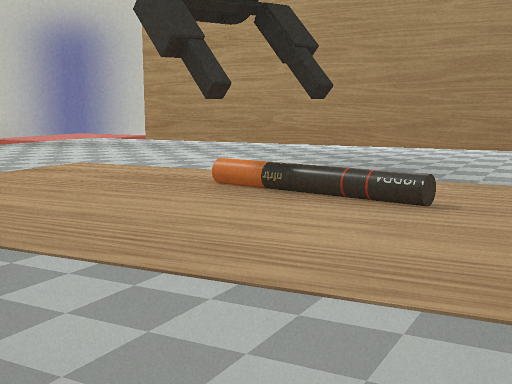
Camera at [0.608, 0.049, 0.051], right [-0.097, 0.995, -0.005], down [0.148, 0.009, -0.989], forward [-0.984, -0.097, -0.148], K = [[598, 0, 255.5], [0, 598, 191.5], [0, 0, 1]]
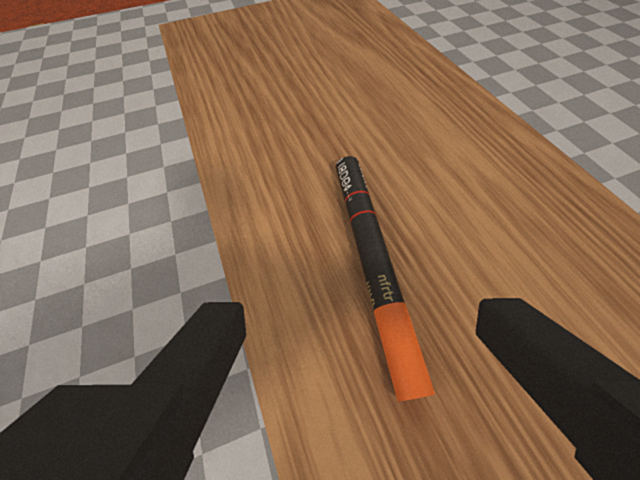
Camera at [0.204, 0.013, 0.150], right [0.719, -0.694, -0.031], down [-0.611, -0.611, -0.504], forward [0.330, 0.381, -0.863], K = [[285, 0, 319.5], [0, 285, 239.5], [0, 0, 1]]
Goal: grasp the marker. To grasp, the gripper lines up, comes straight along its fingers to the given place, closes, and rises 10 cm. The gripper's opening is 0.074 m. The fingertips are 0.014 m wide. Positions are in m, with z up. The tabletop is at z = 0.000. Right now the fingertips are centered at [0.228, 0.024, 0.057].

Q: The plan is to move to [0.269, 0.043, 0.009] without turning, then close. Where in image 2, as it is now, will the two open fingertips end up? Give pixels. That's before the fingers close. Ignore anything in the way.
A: [307, 264] and [444, 262]

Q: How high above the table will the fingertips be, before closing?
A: 0.009 m

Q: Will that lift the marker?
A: Yes

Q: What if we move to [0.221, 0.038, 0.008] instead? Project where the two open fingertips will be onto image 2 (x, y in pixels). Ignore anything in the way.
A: [242, 336] and [395, 334]

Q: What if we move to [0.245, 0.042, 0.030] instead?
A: [265, 280] and [431, 277]

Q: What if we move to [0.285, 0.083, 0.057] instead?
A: [267, 145] and [425, 140]

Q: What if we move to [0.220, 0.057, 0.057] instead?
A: [172, 270] and [377, 266]
